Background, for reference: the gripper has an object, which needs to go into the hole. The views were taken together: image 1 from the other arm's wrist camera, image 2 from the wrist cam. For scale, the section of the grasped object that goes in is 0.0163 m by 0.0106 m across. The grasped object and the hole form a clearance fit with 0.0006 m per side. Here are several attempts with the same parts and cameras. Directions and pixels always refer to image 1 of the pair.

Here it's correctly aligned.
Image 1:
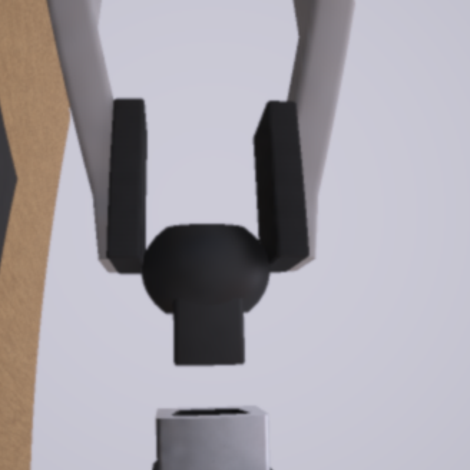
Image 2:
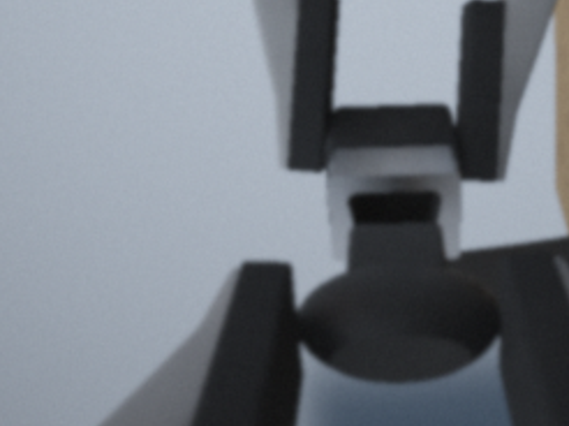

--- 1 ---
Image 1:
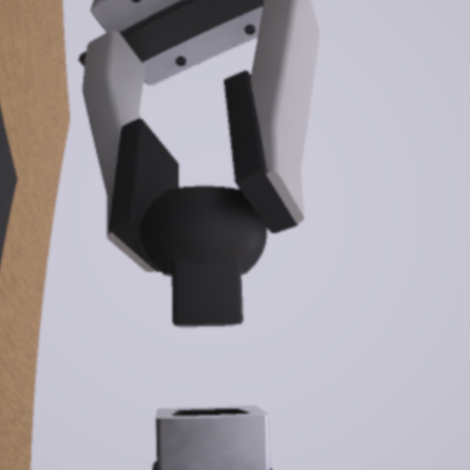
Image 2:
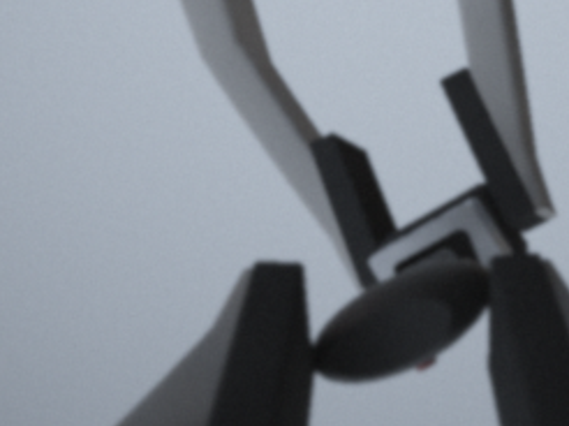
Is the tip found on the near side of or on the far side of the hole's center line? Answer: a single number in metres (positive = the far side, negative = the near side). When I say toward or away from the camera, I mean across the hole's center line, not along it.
0.000
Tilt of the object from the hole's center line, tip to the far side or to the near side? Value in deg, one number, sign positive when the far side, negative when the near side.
0.0

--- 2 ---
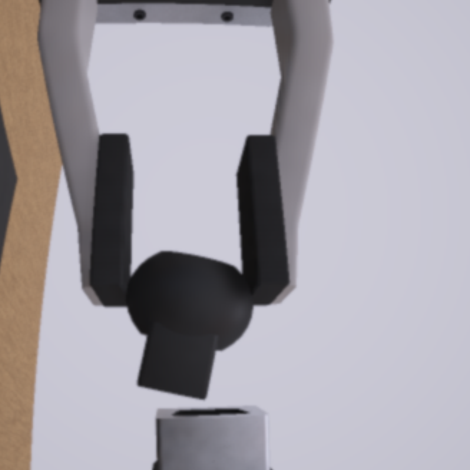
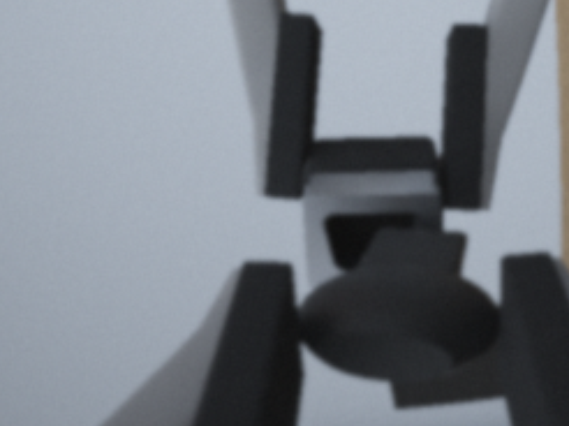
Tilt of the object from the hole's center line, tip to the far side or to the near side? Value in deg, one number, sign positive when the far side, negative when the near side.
-4.7

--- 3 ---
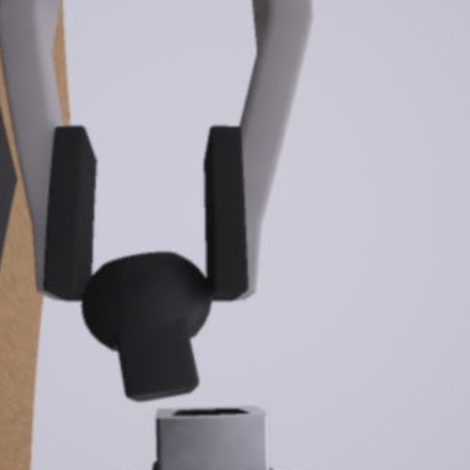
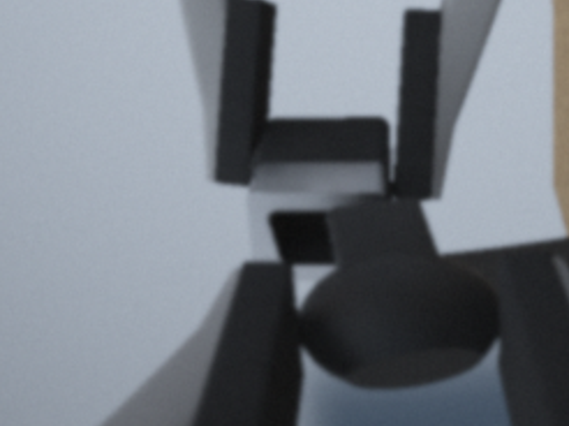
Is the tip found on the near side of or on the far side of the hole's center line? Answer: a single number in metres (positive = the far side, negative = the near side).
-0.006
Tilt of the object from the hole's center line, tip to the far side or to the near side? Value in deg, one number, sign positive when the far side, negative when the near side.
-14.3

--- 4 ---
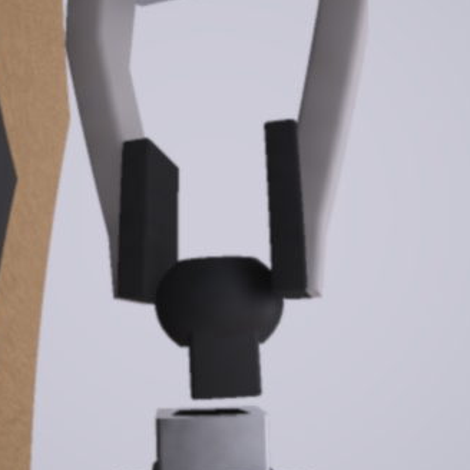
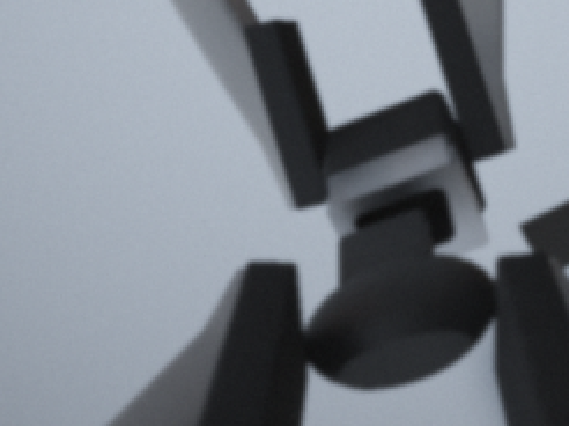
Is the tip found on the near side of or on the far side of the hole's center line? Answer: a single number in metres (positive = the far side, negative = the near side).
0.000
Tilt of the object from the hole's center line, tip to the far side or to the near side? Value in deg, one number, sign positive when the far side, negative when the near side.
-2.0

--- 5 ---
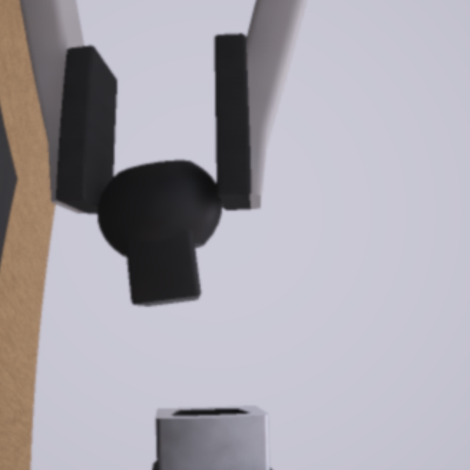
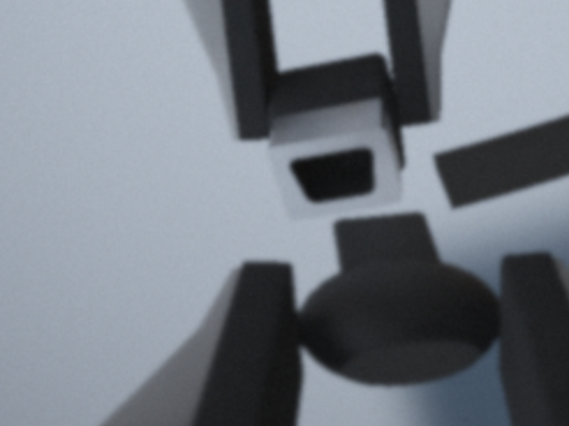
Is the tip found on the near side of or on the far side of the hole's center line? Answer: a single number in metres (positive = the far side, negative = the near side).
-0.002
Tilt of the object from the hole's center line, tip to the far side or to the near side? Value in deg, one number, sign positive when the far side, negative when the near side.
0.5
